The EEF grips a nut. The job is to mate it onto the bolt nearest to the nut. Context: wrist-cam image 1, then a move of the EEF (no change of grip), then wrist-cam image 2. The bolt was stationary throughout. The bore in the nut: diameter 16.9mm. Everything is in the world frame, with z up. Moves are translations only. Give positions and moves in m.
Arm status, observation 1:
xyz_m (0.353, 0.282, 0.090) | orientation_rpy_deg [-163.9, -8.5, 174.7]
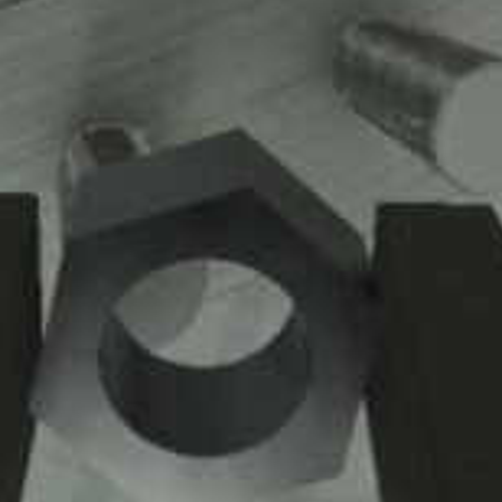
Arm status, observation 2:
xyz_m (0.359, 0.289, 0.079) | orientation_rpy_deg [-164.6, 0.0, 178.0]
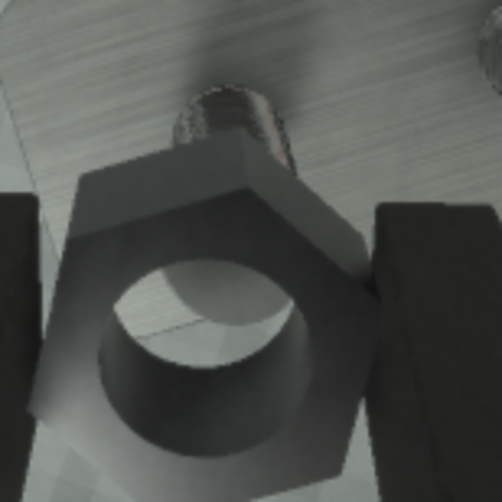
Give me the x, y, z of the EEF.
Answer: (0.359, 0.289, 0.079)

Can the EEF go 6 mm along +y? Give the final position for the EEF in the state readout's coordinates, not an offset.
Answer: (0.359, 0.295, 0.079)

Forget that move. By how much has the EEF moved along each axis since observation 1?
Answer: (0.006, 0.007, -0.011)
